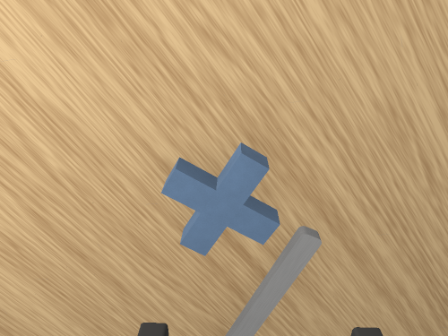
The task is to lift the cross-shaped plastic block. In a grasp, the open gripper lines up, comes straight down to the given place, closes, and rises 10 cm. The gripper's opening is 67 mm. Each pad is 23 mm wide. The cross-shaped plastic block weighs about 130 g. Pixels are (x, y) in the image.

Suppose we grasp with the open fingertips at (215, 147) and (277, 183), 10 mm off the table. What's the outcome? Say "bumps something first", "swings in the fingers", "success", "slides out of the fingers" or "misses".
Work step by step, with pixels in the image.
Way in: clear.
The fingers overlap it by 15 mm from their tips.
Width at the pads: 27 mm
Once gripped, the pads press on it head-on.
Weight: about 130 g
Center of mass: (222, 201), 44 mm horizontally from the middle of where it's gripped
The pads can hold that.
Answer: success
